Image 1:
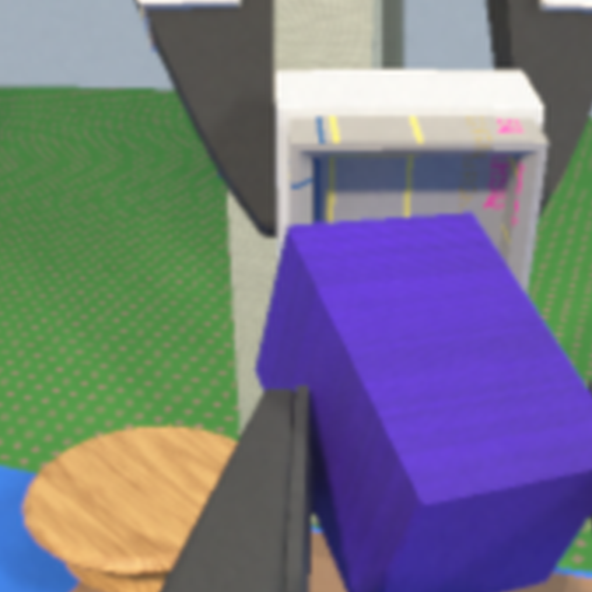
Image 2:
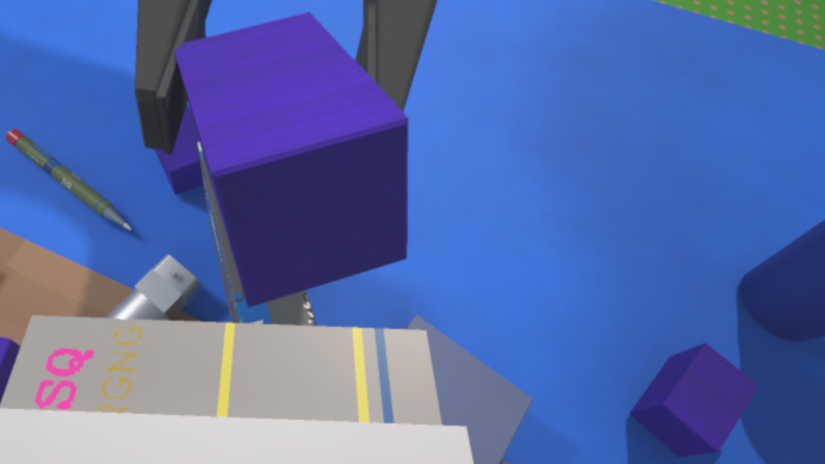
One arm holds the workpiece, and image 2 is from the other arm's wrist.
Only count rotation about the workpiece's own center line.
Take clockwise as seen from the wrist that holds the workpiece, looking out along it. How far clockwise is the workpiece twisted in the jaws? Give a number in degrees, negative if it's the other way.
+14
